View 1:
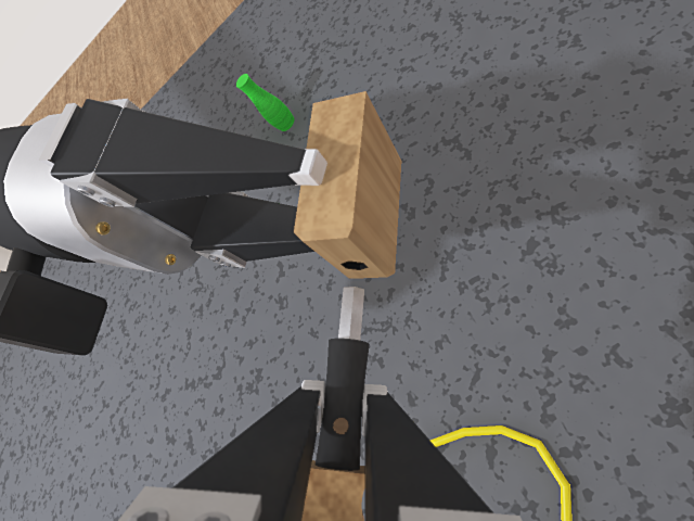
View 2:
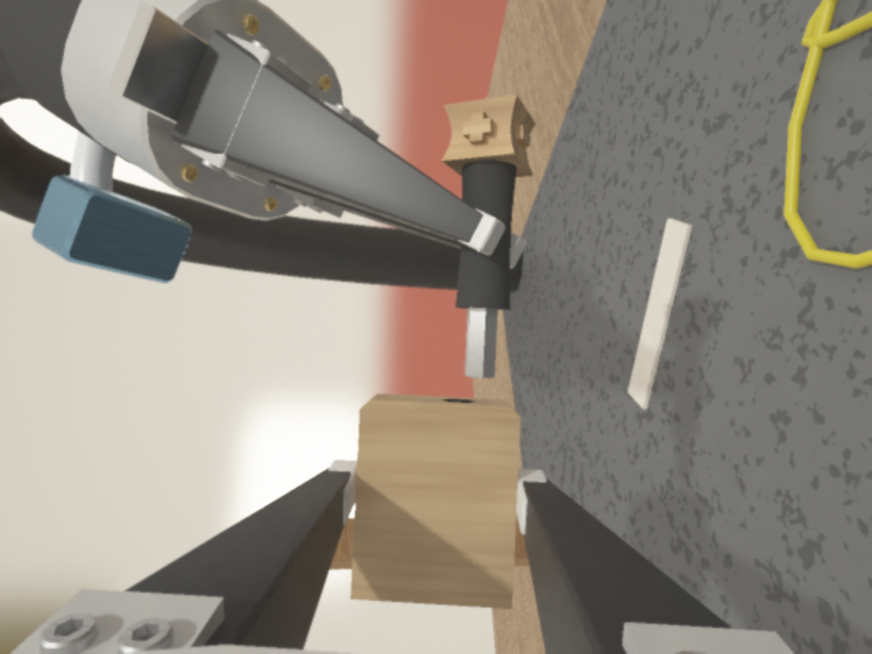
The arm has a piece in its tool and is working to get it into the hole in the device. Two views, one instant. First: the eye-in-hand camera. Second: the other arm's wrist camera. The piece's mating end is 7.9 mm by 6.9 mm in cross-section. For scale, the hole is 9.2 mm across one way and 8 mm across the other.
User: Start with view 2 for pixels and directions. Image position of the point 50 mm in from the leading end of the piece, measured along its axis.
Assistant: (488, 178)

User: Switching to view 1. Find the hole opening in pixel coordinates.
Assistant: (354, 265)

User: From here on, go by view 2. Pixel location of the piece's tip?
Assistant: (479, 376)

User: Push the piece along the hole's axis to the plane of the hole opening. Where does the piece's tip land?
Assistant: (478, 402)

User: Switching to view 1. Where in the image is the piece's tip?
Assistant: (353, 289)

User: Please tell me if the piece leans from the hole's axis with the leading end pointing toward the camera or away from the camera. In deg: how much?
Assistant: 0 degrees

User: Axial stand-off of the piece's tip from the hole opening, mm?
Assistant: 6 mm

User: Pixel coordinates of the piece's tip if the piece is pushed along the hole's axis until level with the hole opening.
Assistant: (355, 271)

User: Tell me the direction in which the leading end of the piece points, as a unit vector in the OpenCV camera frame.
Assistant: [0.10, -0.94, 0.34]

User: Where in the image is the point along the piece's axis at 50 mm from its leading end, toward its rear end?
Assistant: (338, 457)

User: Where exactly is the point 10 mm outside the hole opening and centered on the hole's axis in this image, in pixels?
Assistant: (351, 295)

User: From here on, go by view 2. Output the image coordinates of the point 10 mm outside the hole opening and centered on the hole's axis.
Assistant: (460, 361)

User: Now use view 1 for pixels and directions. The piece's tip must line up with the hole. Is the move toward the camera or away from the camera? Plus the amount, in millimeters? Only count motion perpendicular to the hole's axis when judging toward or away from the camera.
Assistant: Toward, 5 mm

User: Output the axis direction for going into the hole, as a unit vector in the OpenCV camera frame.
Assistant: [0.10, -0.94, 0.34]

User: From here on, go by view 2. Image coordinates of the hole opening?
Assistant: (458, 400)

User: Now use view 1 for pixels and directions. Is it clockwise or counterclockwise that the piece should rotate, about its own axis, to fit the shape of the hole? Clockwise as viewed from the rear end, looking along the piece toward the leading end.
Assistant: Counterclockwise
